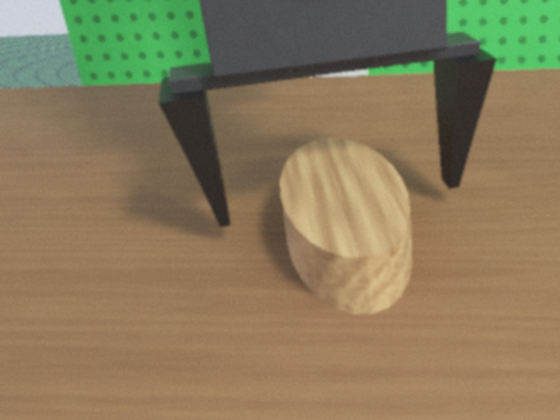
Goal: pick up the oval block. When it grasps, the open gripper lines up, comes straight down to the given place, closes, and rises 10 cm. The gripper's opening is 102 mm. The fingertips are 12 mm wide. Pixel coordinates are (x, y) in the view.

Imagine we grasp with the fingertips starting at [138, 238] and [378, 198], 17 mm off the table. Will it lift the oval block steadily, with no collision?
No.
